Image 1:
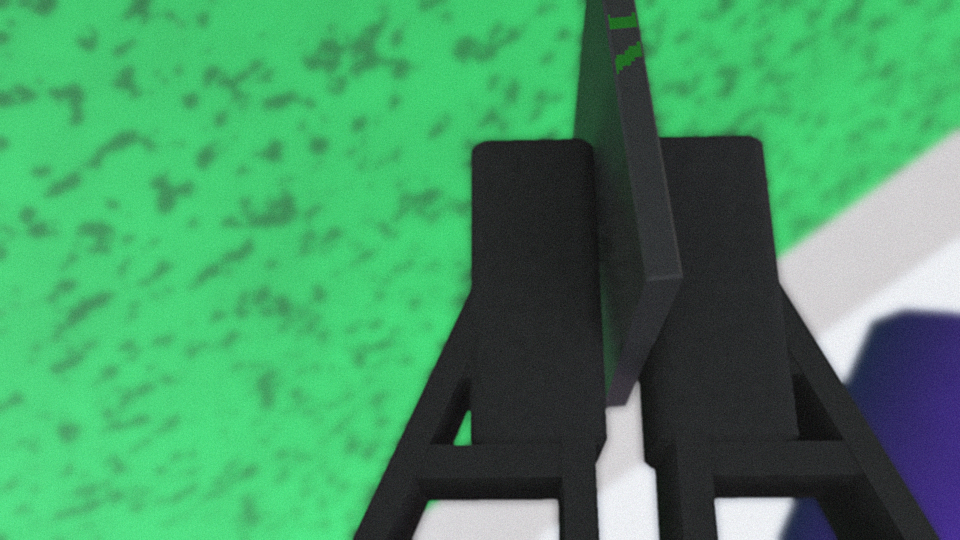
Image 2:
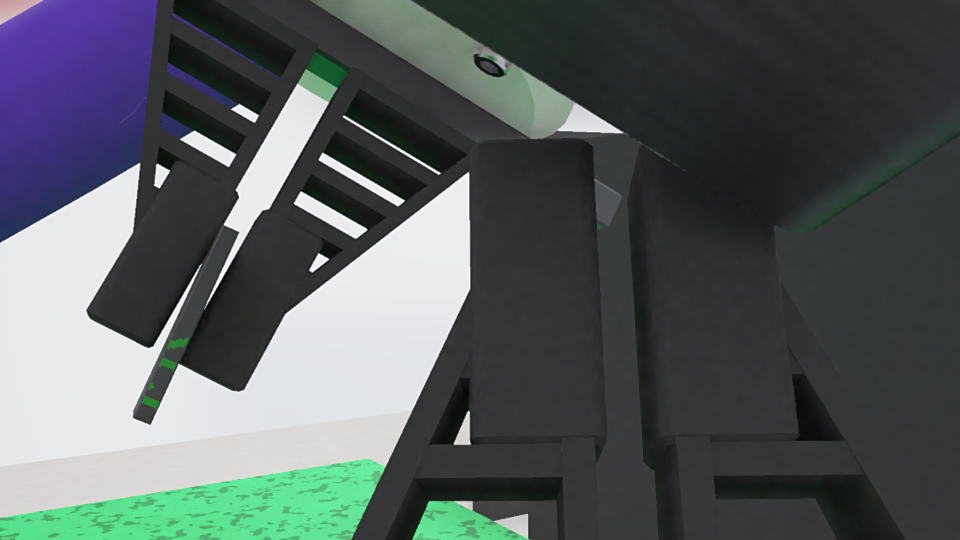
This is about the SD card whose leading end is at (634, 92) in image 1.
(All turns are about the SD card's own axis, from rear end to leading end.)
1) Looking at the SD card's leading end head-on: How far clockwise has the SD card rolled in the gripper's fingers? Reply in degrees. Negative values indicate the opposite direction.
-5
